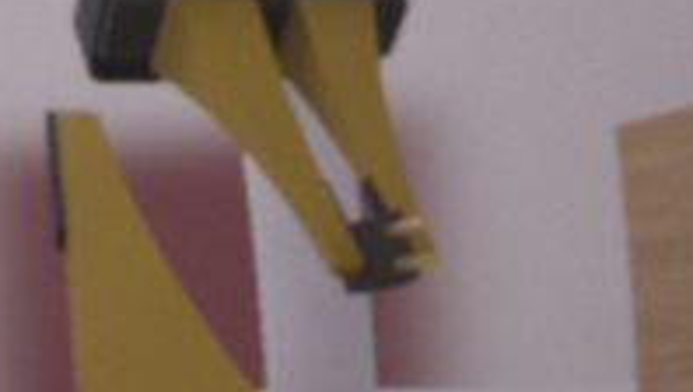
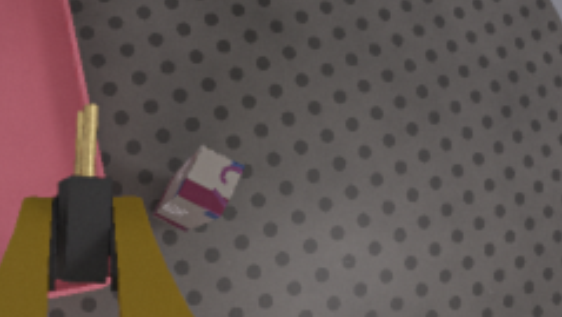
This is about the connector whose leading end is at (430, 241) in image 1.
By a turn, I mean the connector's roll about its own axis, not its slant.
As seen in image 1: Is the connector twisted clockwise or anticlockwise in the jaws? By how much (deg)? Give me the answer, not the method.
Anticlockwise, 11°

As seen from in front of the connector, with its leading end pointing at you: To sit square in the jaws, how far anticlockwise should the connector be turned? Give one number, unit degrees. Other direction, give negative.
-11

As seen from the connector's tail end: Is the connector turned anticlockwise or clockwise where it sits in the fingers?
Clockwise
